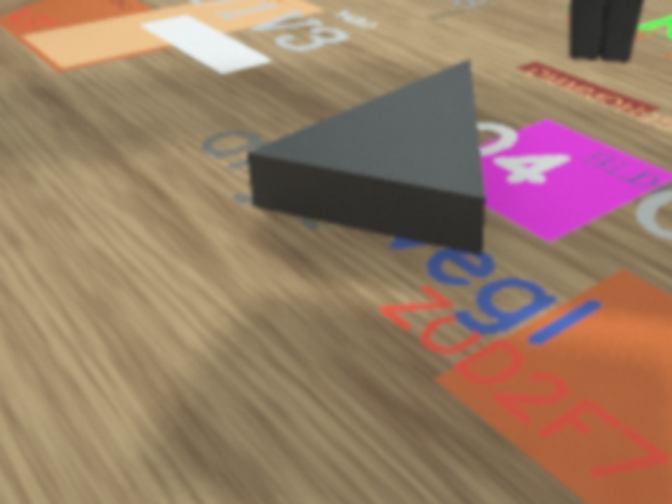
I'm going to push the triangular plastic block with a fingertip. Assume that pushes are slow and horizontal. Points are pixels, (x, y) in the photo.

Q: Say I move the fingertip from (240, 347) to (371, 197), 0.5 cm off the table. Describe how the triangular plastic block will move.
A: It slides along with almost no turn.
